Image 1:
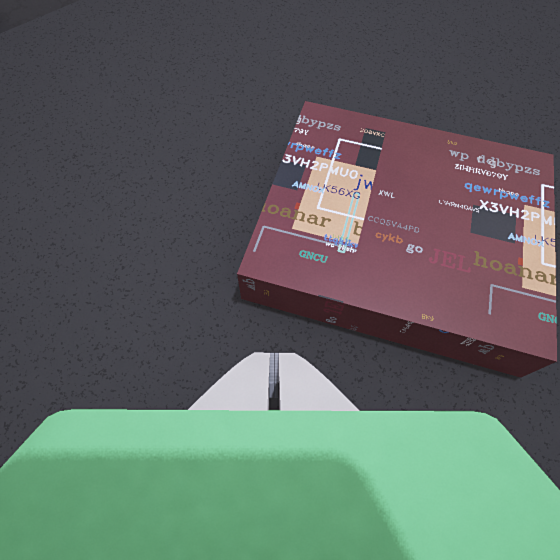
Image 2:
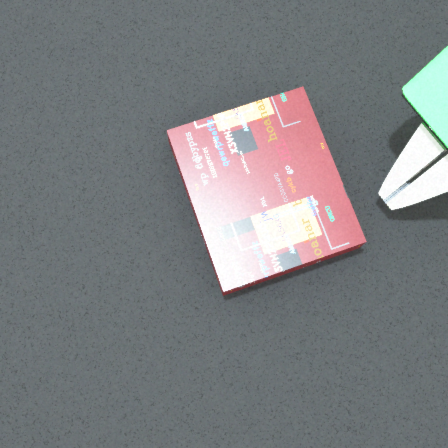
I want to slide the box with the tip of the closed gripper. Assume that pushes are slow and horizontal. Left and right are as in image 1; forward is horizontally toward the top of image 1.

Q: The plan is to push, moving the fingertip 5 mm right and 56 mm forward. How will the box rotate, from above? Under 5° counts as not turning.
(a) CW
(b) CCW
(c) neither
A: a

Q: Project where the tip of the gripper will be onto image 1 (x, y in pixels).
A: [287, 234]

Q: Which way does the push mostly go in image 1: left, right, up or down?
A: up

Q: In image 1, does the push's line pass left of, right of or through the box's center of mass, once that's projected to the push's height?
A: Left of it
